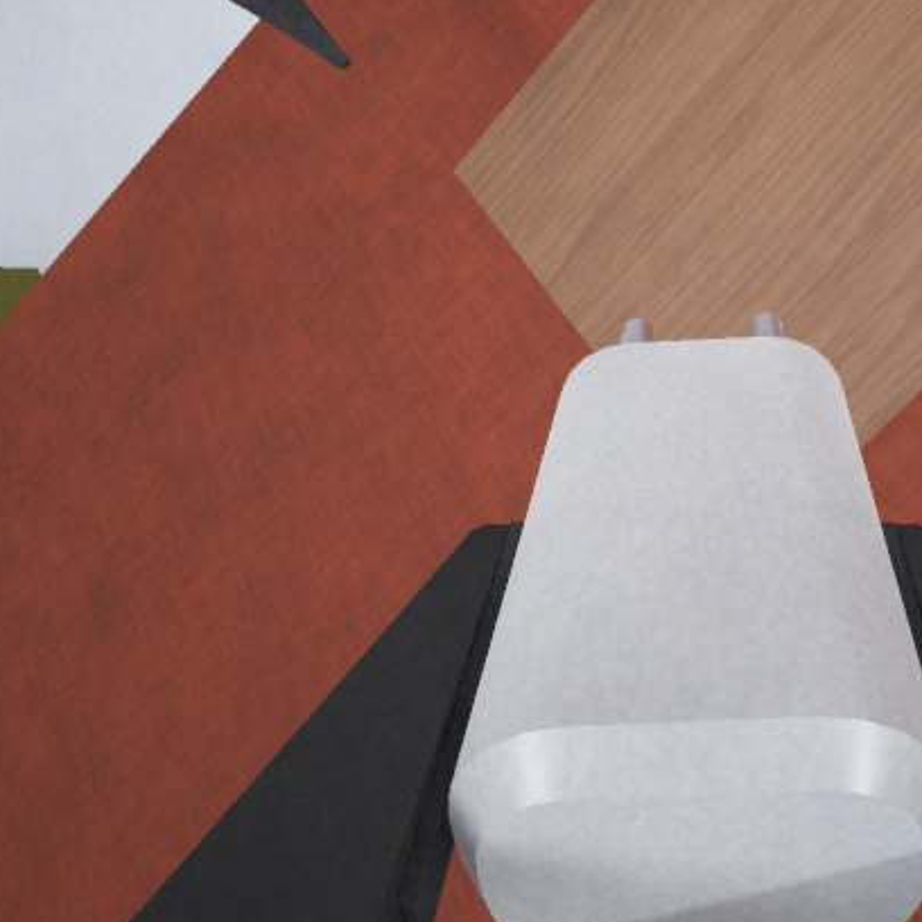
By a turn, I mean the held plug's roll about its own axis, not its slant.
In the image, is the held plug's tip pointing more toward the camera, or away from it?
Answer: Away
